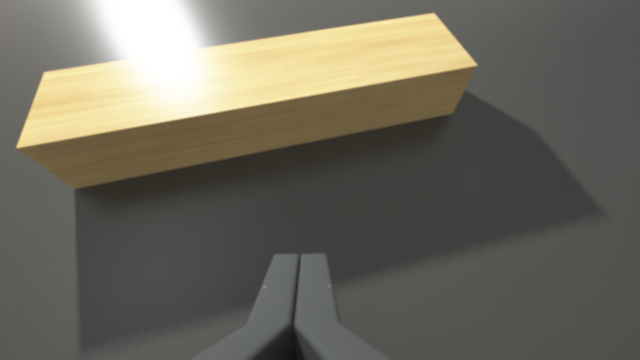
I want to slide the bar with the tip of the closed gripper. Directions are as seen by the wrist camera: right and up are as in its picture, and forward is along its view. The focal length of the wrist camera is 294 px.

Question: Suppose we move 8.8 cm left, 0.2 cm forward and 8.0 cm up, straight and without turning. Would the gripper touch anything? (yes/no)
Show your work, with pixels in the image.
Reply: Path of the gripper's tip: [301, 286] to [16, 25]
Height above the table: 2.0 cm to 6.1 cm
Nothing is in the way.
Answer: no

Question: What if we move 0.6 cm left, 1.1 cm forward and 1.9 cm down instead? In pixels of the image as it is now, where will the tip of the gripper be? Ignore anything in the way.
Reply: [286, 331]

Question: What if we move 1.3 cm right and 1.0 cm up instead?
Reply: [344, 254]

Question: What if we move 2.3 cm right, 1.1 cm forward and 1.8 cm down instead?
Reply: [370, 328]
